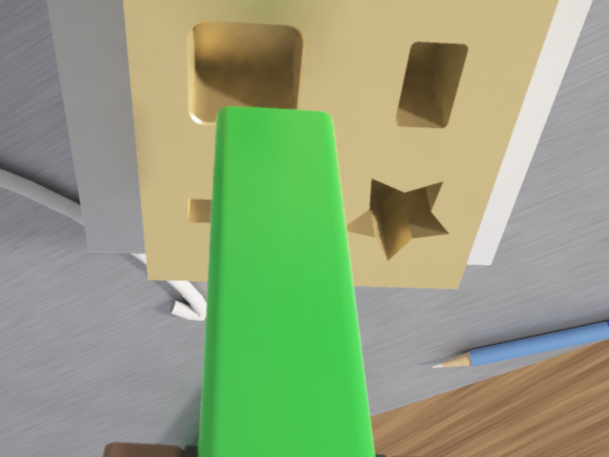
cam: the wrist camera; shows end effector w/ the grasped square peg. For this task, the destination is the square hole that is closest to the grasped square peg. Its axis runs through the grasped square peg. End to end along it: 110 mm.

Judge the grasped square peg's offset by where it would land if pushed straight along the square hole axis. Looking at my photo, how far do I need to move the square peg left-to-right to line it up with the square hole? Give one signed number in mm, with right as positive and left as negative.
-5.9 mm
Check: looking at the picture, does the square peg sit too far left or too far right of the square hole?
Too far right
